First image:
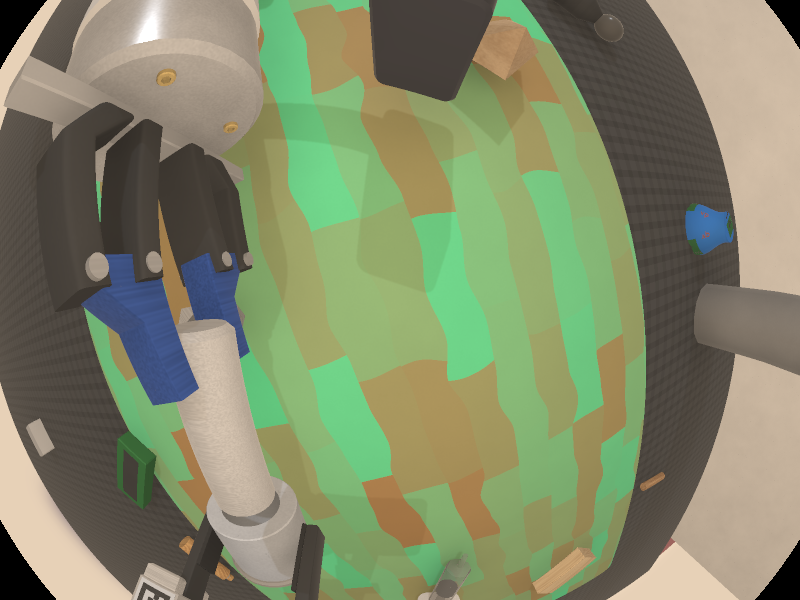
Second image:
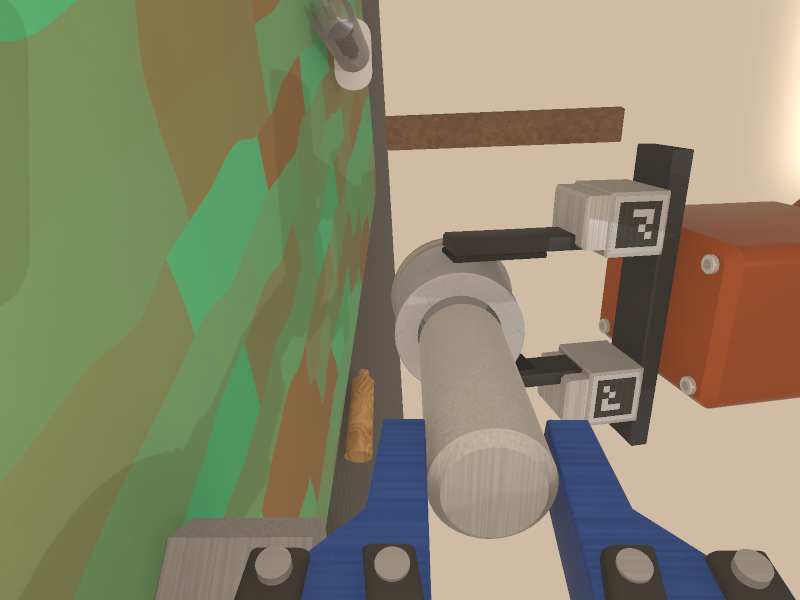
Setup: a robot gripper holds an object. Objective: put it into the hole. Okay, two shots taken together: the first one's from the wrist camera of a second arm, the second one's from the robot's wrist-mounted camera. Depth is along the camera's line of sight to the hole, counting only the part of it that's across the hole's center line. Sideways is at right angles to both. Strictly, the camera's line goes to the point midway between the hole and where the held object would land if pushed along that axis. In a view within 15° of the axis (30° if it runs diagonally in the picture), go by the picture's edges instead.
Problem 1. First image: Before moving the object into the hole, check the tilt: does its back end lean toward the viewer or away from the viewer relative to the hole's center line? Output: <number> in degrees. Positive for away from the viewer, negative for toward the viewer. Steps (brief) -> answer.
Tip at (247, 498)
50 mm back along its center line: (201, 356)
If it were straight, that would be at (201, 356)
The difference has a component of 0.0 px toward the viewer
At about 1.03 px/mm, that's 0.0 / 1.03 = 0.0 mm
Its back end leans asin(0.0 / 50) = 0° that way
So: 0
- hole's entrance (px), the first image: (250, 503)
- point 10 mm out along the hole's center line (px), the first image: (240, 482)
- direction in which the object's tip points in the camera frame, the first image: [0.03, 0.99, 0.12]
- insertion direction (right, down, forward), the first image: [0.03, 0.99, 0.13]
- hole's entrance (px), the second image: (459, 335)
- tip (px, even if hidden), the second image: (461, 340)
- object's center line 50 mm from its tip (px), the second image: (487, 462)
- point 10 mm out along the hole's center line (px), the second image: (463, 352)
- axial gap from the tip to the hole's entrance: 2.7 mm
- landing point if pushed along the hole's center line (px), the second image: (460, 336)
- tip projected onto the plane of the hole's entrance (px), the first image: (249, 503)
